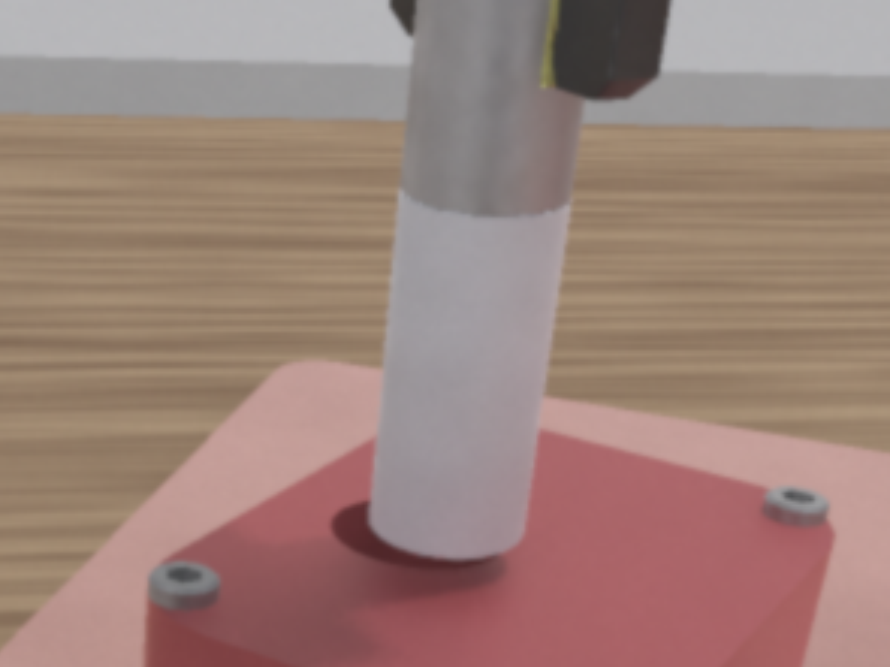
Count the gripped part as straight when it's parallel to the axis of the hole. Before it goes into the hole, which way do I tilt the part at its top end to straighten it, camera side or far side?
Far side

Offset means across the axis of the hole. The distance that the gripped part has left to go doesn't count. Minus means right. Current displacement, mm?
-2.5 mm

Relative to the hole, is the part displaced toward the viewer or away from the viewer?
Toward the viewer

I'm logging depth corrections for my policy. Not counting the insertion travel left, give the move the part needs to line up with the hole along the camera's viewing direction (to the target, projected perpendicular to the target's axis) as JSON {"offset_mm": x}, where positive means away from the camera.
{"offset_mm": 5.0}
